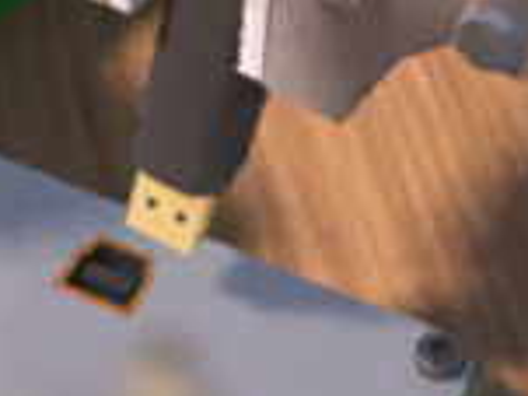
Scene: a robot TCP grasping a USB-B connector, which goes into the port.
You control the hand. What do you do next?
Tilt the USB-B connector's top 8° left and 3° to the far side, pivoting on its bottom. Shift the USB-B connector 7 mm left and 2 mm to the far side. Then slide it straight in.
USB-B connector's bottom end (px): [172, 218]
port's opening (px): [109, 273]
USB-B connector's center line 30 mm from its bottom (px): [223, 33]
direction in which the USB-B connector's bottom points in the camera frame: [-0.19, 0.55, 0.82]
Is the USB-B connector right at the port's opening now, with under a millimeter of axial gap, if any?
no
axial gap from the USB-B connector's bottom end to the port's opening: 13 mm
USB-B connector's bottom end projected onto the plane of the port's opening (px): [168, 288]
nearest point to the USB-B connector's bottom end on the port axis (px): [109, 203]
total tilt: 8°
